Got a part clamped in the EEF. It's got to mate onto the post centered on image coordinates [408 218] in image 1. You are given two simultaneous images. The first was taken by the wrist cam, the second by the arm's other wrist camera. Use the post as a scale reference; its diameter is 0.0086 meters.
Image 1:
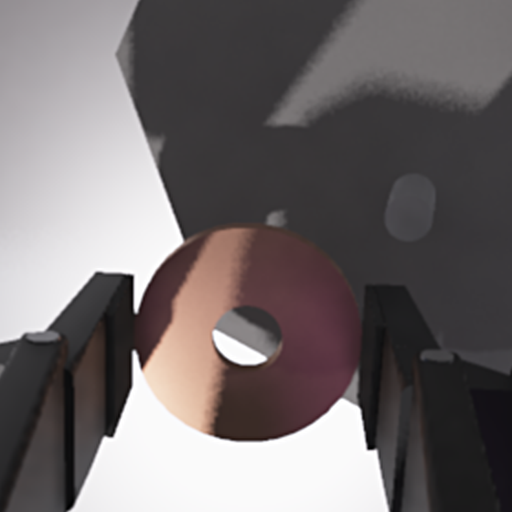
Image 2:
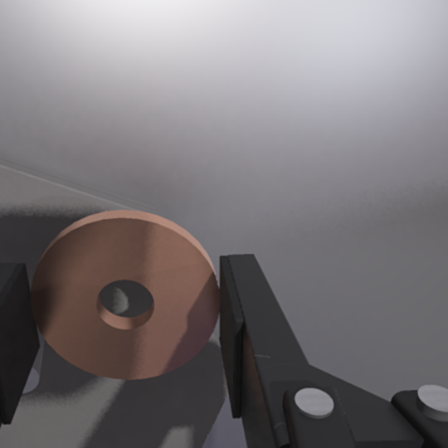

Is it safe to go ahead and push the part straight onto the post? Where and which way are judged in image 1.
No. Tilt the part's back end 8 degrees to the left and 6 degrees away from the viewer, pivoting on its leading end. Move the part 19.9 mm to the right and 30.2 mm toward the viewer. Then guide it straight on.
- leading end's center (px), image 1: [248, 331]
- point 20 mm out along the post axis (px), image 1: [401, 251]
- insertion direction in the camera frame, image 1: [0.19, -0.34, 0.92]
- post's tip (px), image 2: [21, 378]
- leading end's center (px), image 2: [126, 294]
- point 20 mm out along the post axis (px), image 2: [9, 438]
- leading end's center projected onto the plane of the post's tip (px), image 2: [125, 284]
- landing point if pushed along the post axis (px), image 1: [253, 321]
